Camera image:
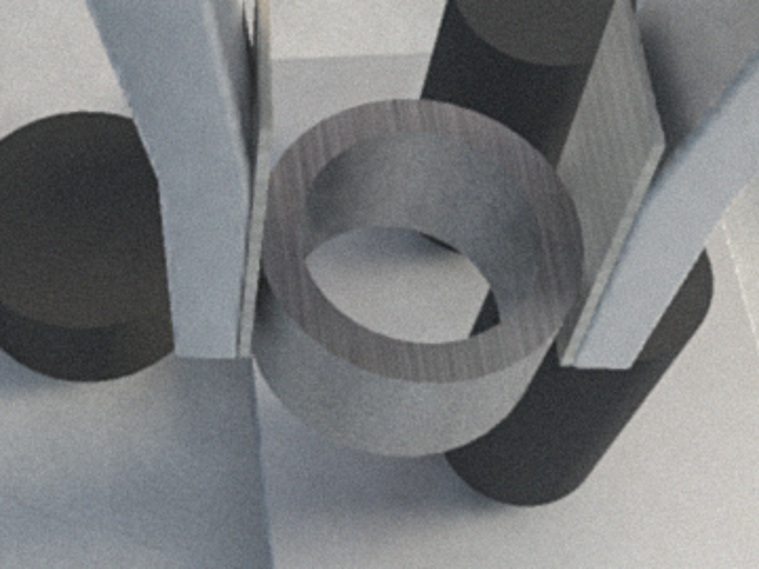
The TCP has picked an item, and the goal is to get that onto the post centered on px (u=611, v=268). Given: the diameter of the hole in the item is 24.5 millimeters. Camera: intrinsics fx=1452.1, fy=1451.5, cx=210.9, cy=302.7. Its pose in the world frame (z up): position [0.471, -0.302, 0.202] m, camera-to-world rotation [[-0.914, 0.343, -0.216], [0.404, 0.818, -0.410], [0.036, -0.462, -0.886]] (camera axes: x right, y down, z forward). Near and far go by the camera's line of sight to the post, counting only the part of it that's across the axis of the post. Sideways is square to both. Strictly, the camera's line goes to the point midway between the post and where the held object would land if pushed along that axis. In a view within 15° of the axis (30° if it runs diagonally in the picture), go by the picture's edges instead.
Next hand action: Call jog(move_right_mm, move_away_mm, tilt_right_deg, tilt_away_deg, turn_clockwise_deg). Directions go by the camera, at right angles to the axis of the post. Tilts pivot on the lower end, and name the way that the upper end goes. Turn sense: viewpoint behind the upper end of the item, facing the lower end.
jog(19.9, 19.0, 0, 0, 0)
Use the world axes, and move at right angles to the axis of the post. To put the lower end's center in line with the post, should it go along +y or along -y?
+y
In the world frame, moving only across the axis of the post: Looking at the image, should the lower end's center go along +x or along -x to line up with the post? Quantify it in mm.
27.3 mm -x
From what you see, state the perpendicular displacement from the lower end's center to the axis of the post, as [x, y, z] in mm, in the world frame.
[-27.3, 3.2, 0.0]
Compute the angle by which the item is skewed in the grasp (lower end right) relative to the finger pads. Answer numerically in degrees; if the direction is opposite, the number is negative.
0
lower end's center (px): (392, 320)
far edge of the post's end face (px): (643, 191)
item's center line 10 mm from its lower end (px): (406, 277)
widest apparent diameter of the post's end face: 210 px
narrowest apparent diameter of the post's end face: 171 px
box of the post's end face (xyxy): [509, 181, 712, 360]
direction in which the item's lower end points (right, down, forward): [-0.04, 0.46, 0.89]
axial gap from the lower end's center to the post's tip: 1.7 mm
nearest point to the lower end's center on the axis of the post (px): (615, 261)
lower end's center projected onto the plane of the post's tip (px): (390, 327)
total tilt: 0 degrees
